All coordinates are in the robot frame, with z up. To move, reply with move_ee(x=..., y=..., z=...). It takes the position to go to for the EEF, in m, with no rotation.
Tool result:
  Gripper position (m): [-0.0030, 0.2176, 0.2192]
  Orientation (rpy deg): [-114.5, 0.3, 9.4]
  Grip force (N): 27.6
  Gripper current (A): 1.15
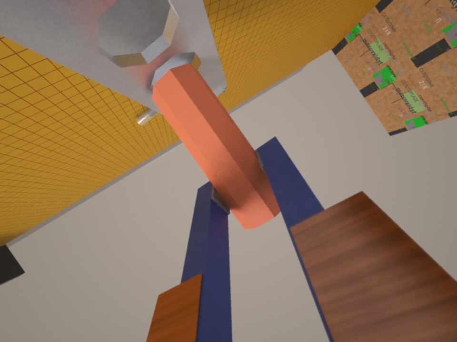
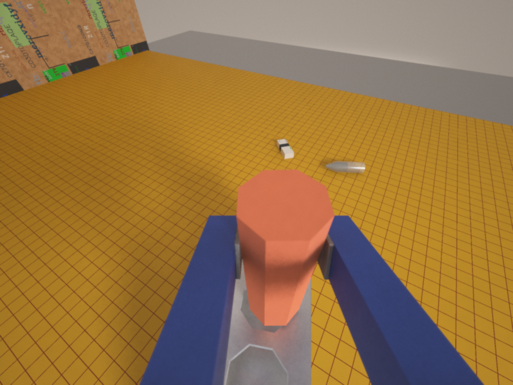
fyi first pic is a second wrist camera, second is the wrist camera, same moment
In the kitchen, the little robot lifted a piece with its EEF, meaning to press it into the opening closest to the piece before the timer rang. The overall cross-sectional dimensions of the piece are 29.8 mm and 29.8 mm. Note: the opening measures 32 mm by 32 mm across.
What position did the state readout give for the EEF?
[-0.0030, 0.2176, 0.2192]
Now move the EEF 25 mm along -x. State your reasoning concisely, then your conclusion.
Now at [-0.0030, 0.2176, 0.2192]
Move by [-0.0250, 0.0000, 0.0000]
x: -0.0030 - 0.0250 = -0.0280
y: 0.2176 + 0.0000 = 0.2176
z: 0.2192 + 0.0000 = 0.2192
So: move_ee(x=-0.0280, y=0.2176, z=0.2192)
